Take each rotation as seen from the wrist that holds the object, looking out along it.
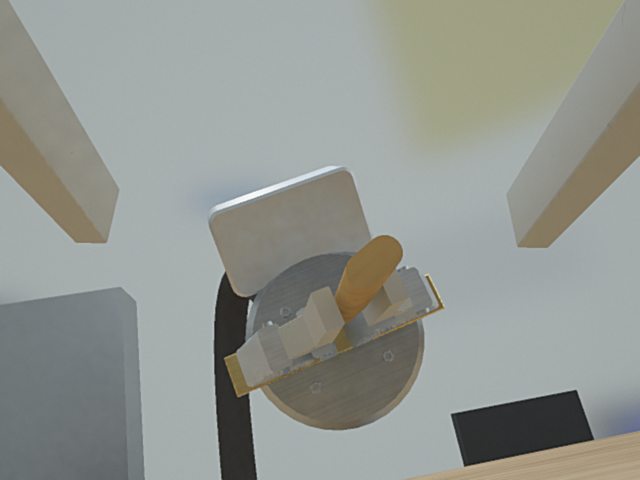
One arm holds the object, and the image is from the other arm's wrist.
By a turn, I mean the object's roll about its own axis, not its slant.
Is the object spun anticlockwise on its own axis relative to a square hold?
no
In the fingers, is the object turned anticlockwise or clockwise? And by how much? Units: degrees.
clockwise, 18.7 deg
